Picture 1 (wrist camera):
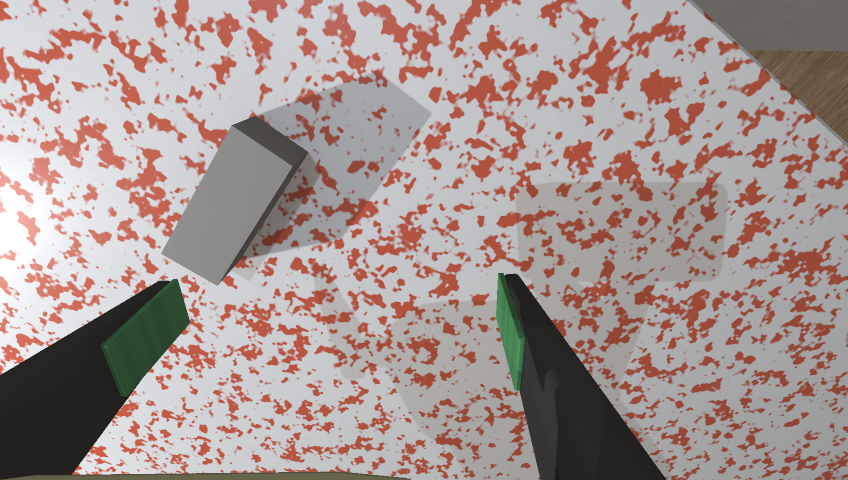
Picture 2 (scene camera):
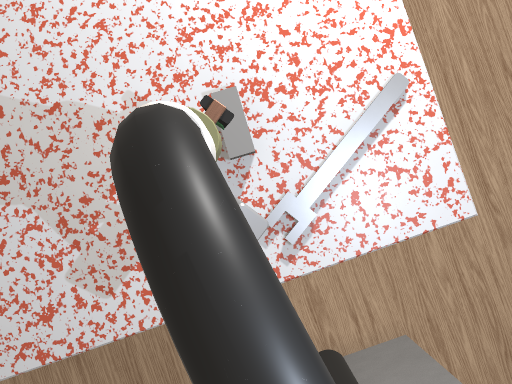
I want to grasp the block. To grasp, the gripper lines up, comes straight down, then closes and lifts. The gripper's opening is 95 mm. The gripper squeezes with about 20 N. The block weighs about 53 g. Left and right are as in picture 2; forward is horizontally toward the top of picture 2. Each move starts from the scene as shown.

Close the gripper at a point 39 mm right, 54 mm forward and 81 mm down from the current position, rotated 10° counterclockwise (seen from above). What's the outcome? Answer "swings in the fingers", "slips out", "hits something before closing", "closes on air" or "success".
success

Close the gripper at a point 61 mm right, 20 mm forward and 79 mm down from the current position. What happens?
It slips out as the fingers close.

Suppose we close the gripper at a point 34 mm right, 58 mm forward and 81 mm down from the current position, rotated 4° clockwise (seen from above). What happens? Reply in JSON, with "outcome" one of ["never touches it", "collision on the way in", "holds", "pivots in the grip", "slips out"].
{"outcome": "holds"}
